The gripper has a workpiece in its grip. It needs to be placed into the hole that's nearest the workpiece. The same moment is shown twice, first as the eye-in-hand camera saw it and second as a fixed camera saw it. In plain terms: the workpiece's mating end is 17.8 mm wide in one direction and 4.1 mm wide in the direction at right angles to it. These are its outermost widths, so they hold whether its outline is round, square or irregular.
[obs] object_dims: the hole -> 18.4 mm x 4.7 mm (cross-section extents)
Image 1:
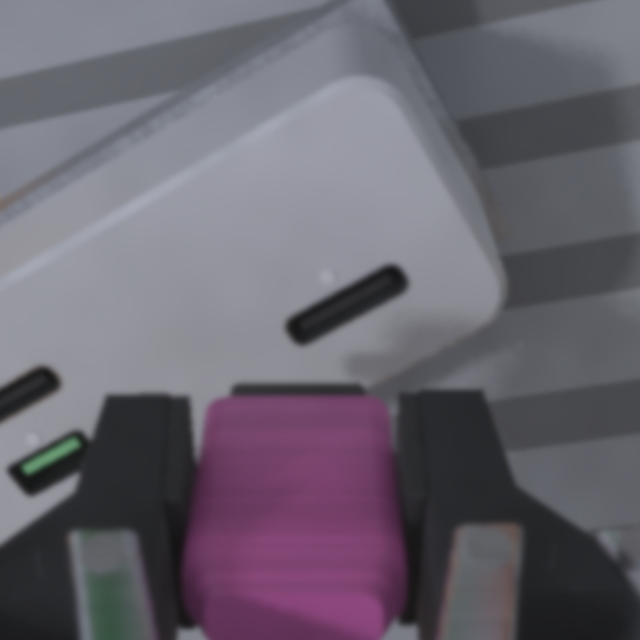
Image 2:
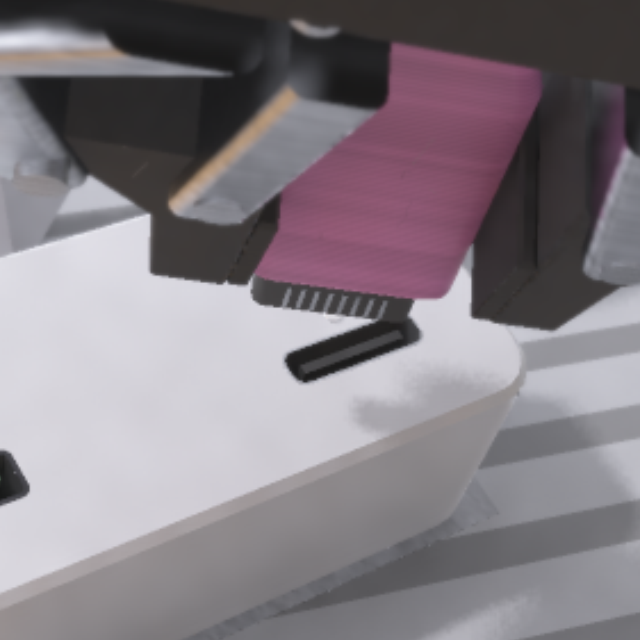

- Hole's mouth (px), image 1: x=346, y=305
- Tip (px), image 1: x=297, y=395
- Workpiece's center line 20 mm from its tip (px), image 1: x=296, y=479
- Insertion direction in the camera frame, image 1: [0.00, -0.46, 0.89]
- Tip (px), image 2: x=330, y=300
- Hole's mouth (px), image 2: x=354, y=347
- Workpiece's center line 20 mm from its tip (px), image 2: x=373, y=187
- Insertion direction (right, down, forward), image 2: [-0.32, 0.59, 0.74]
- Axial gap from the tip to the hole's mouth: 15.7 mm
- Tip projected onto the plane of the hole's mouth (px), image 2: x=299, y=379
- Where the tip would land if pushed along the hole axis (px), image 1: x=298, y=342

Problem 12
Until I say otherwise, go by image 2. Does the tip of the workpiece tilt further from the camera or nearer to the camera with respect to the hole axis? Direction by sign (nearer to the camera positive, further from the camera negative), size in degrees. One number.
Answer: -1.0

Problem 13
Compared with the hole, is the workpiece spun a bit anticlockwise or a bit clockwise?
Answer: clockwise

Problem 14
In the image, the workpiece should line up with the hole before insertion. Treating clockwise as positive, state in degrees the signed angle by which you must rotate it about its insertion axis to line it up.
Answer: -30.5°

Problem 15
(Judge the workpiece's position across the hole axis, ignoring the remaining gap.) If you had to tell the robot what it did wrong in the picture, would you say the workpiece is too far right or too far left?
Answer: I'd say it's too far left.

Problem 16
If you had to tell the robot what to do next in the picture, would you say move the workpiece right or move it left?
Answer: I'd say move it right.

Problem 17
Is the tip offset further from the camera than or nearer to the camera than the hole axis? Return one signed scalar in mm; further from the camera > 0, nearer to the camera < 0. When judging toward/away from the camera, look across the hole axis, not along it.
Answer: -7.5

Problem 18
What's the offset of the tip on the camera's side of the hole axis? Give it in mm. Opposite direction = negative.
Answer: 7.5

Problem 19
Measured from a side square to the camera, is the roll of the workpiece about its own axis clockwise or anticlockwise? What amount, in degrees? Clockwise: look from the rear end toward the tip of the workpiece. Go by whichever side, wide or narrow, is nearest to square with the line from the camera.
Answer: 17.2° anticlockwise
